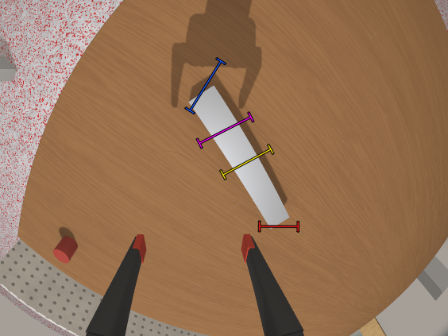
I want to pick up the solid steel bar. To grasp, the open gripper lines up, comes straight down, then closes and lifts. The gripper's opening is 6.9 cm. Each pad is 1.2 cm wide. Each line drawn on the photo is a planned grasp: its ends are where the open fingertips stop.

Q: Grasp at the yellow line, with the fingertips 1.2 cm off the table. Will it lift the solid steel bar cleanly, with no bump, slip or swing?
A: Yes.
